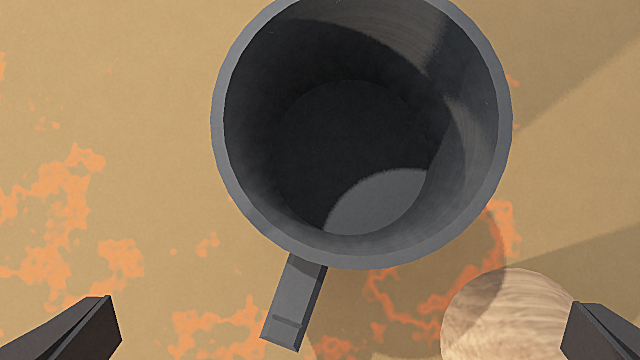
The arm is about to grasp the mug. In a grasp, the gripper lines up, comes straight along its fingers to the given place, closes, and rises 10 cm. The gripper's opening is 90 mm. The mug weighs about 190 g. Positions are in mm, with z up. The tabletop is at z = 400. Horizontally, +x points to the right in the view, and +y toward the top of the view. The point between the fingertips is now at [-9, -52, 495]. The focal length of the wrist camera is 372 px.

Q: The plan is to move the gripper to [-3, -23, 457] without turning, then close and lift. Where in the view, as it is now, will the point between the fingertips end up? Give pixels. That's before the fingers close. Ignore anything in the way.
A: [355, 189]

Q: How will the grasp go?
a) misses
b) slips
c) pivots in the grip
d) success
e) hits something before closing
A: d

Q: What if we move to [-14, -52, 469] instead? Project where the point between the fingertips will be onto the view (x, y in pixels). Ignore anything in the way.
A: [319, 291]

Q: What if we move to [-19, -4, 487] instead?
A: [293, 100]

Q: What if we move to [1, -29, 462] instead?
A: [371, 209]

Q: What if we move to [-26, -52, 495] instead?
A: [255, 320]

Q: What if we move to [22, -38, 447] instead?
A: [430, 235]
